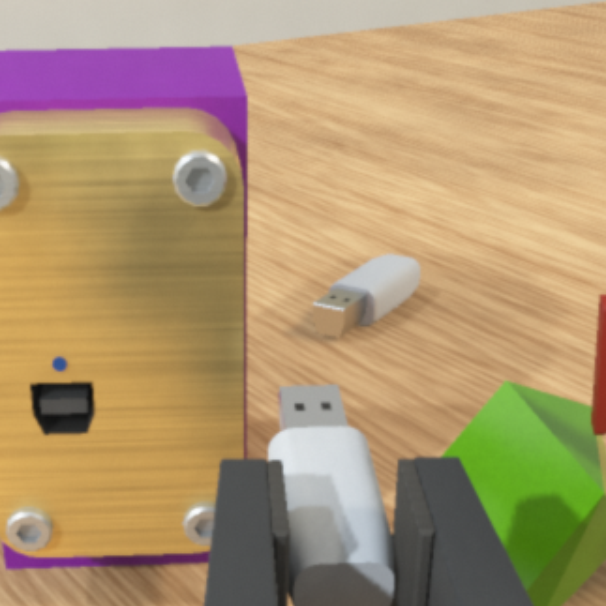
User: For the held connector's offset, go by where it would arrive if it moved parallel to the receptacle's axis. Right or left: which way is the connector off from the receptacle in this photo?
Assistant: It's off to the right.

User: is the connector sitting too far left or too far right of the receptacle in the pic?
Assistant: too far right

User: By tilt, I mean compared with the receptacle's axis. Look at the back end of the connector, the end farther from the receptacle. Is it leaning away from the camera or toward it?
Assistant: Away

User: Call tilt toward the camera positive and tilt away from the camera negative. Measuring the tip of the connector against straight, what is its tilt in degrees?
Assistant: +6°
